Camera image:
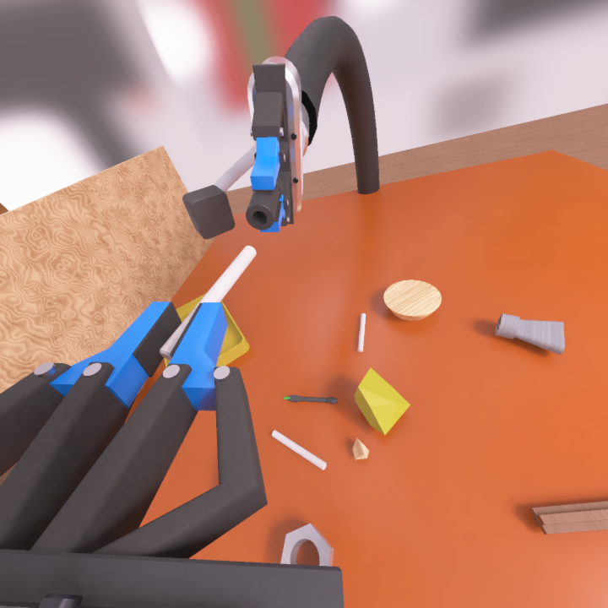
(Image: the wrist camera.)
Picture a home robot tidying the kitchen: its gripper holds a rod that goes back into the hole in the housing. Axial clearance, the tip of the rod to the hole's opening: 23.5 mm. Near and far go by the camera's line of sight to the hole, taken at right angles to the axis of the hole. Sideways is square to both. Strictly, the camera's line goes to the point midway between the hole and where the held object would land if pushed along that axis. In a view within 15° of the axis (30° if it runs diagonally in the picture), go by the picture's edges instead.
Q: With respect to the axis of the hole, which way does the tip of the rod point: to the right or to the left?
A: Right

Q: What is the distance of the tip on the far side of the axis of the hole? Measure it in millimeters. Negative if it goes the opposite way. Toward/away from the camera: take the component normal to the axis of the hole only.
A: 7

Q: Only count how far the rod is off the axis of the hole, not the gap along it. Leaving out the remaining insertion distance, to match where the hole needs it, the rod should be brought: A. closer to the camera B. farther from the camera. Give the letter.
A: A

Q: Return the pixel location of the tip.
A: (251, 250)

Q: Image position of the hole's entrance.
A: (259, 218)

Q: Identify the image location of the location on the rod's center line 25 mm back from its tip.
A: (228, 279)

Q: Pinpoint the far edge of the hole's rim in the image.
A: (258, 224)

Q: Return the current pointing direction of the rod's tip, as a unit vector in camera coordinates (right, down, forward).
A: [0.33, -0.72, 0.61]
